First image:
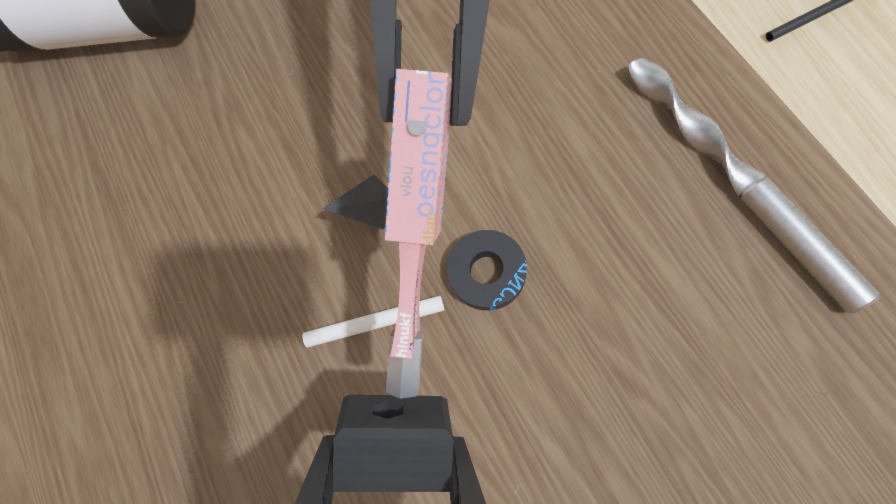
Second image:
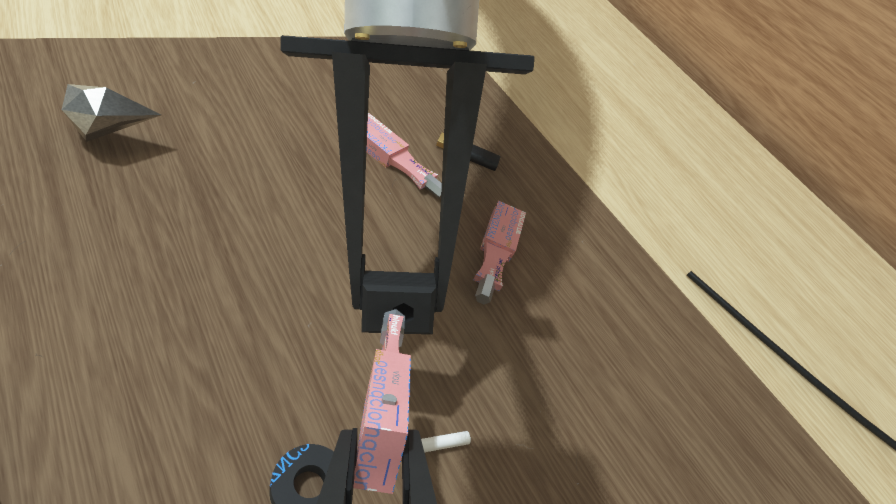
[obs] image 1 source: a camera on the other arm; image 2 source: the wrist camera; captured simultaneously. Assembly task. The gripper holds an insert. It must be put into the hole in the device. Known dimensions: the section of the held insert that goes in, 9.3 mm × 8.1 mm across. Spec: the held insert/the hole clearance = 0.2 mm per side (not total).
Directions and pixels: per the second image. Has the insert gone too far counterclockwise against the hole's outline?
No
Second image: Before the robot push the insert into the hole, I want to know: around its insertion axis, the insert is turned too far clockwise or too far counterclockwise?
Too far clockwise
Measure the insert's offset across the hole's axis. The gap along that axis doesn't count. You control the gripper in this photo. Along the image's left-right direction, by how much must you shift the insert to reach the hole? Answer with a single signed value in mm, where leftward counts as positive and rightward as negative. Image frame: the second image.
-4 mm
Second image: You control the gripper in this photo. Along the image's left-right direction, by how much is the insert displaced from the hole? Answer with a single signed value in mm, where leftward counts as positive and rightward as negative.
+4 mm
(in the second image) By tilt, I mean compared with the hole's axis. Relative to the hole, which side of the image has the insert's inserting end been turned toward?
Right
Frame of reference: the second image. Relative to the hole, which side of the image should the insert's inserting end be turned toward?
Left
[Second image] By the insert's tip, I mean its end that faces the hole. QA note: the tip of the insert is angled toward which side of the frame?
Right
